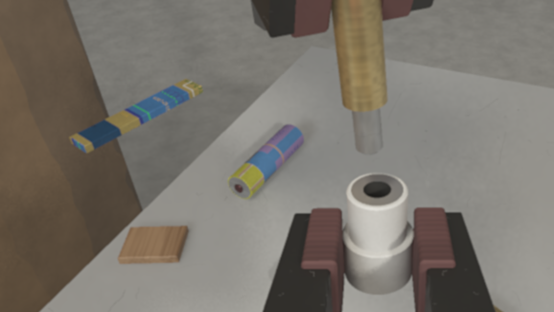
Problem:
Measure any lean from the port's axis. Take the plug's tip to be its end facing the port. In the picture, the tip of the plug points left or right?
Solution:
right
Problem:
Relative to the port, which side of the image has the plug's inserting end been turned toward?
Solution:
Right
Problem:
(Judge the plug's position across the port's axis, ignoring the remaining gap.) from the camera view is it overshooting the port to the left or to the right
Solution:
to the left
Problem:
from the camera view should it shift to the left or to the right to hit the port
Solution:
to the right
